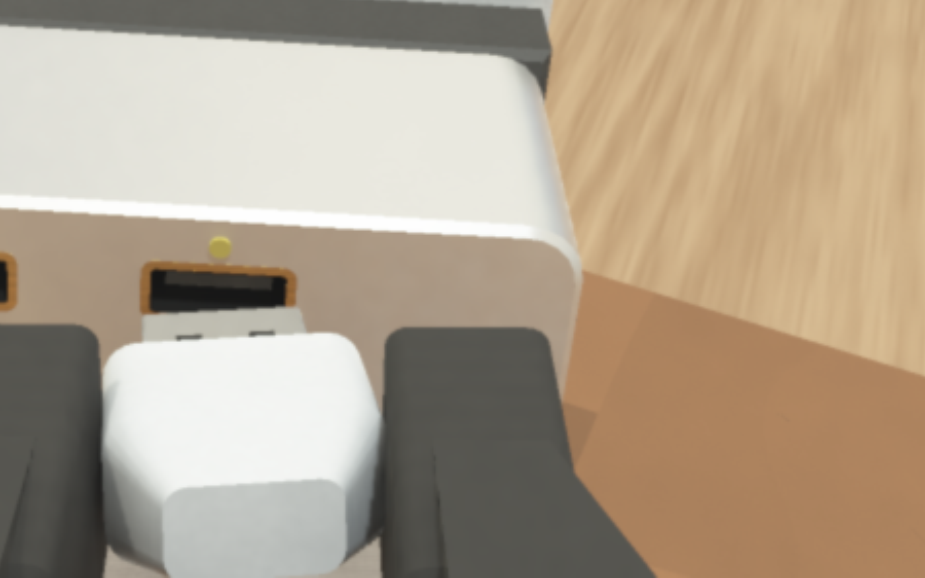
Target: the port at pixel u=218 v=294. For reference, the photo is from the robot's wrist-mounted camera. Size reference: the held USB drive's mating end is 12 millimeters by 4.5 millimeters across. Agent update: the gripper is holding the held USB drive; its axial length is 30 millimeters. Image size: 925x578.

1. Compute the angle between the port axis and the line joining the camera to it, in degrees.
37°
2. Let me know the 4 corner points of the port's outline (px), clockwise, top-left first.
x=150, y=268, x=287, y=276, x=284, y=319, x=149, y=311
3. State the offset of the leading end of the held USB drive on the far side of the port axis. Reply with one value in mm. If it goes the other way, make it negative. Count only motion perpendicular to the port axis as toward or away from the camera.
-12
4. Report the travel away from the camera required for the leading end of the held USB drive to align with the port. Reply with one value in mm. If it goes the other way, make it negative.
12
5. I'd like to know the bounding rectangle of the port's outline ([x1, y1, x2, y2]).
[149, 268, 287, 319]
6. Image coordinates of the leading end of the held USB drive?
x=221, y=337
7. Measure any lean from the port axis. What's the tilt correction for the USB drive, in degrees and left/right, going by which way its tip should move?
5° right
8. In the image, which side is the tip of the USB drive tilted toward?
Left
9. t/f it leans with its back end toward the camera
true
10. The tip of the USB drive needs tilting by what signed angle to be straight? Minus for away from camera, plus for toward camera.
+17°
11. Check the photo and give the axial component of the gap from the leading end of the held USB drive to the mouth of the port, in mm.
21 mm
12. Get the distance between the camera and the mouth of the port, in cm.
15.6 cm
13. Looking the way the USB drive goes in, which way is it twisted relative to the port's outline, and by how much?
Counterclockwise, 4°
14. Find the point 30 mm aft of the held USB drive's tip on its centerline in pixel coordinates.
x=254, y=530
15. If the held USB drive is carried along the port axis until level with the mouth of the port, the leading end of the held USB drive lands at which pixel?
x=233, y=184
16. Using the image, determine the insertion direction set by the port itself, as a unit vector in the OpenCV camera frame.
[0.01, -0.44, 0.90]
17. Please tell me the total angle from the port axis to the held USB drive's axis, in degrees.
18°
